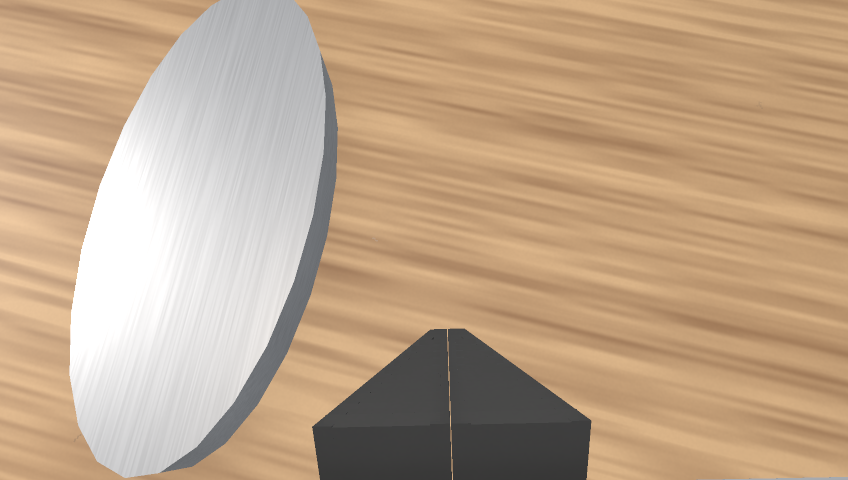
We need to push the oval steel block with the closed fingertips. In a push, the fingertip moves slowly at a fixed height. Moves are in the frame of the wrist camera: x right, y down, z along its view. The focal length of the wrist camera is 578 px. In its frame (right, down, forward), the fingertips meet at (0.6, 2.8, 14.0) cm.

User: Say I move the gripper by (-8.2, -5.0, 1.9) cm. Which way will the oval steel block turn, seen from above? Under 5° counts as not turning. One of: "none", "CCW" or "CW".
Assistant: none
